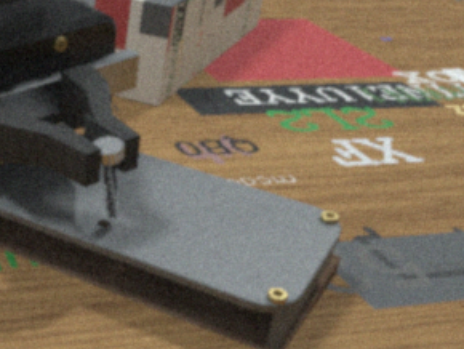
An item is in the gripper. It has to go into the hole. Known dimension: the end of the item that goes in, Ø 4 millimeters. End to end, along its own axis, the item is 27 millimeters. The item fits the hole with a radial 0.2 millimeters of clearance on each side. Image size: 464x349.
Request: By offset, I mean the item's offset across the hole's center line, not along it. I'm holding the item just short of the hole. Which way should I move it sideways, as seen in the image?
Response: Left.

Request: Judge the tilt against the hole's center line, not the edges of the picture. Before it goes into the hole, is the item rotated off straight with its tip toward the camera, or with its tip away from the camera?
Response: It's rotated with its tip away from the camera.

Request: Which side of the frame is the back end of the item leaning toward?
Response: Left
